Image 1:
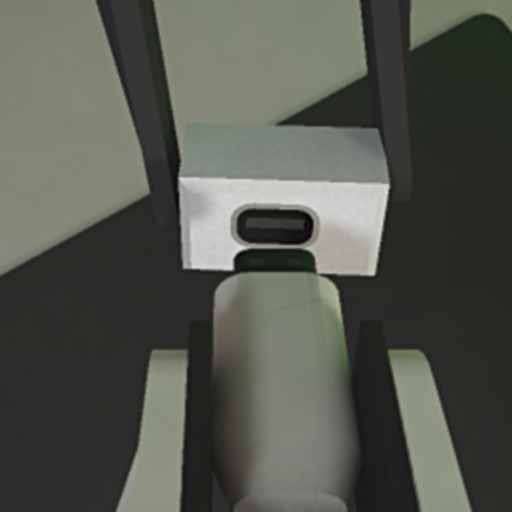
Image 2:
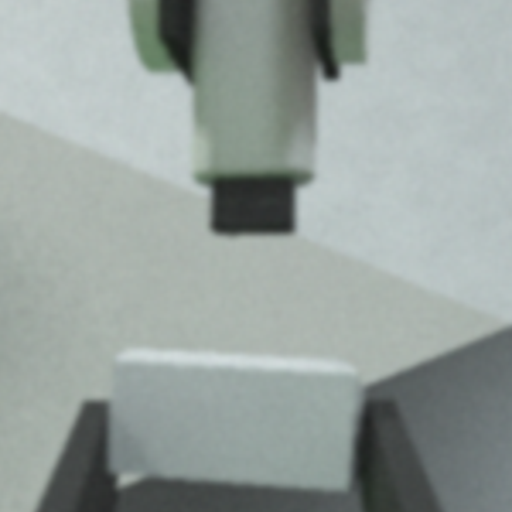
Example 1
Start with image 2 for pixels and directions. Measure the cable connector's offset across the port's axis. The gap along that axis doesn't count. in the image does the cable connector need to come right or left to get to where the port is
right
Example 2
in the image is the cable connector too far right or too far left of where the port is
too far left
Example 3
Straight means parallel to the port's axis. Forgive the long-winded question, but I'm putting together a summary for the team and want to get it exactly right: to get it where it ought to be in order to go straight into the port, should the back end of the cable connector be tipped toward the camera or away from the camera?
Away
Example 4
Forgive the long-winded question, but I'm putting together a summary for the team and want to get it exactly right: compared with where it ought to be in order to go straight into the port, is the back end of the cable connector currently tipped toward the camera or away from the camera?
Toward
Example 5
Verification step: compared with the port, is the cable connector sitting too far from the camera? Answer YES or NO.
NO
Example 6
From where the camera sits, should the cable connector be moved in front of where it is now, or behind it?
behind
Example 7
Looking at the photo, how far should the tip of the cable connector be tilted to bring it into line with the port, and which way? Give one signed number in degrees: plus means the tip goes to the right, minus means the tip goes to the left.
-4°
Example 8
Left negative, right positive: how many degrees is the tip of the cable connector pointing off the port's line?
4°
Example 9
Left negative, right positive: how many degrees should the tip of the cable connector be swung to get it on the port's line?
-4°
